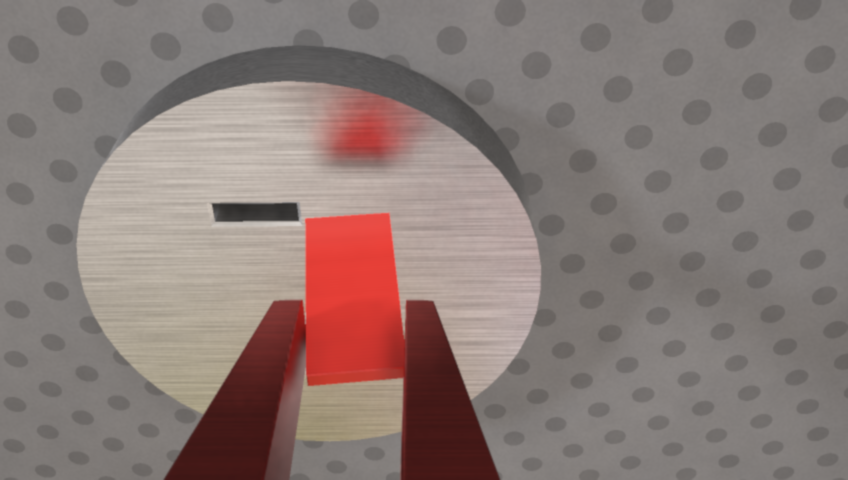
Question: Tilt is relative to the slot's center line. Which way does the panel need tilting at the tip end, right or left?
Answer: Right

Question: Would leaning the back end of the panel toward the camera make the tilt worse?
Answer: No

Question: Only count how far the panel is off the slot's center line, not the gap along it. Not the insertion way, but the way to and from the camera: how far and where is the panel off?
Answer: 11.3 mm too close to the camera

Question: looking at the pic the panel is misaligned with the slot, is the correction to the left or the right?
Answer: to the left

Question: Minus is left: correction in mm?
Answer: -17.5 mm
